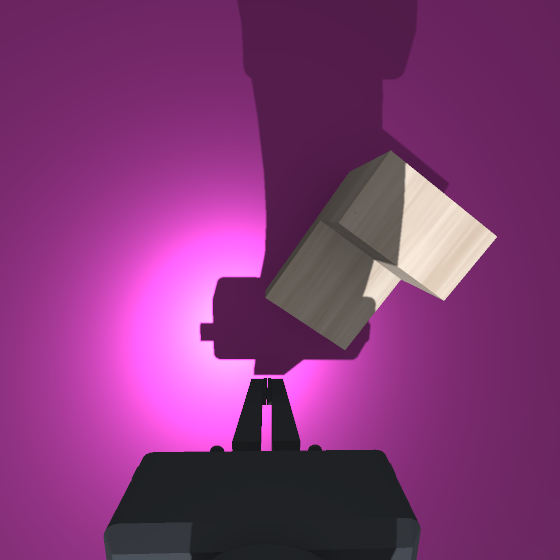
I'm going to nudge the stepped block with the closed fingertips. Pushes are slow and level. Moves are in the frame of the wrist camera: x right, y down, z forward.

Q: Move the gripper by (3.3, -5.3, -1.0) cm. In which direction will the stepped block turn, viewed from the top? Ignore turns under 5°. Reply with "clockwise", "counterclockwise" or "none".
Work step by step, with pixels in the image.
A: The push goes from (267, 381) to (327, 289).
In the image, it goes mostly up.
The center of mass is at (368, 247). Projected to the push's height, it's at (359, 244).
The push's line passes through the center of mass.
Pushing up, through the center of mass, slides it with almost no turn.
Answer: none

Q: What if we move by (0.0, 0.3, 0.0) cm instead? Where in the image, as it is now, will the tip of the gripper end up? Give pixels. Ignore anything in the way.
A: (267, 386)

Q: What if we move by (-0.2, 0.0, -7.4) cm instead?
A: (250, 455)

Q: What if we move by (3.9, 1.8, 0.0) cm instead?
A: (335, 412)
